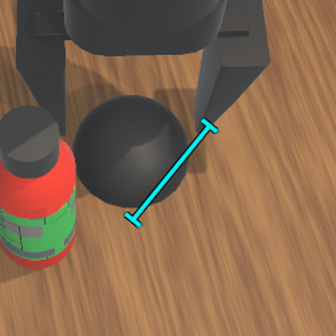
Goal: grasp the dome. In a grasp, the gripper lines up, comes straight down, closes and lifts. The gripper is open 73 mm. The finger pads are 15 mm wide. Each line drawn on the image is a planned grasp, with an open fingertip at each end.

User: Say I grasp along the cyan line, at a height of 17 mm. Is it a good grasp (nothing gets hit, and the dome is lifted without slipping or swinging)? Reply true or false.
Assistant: false
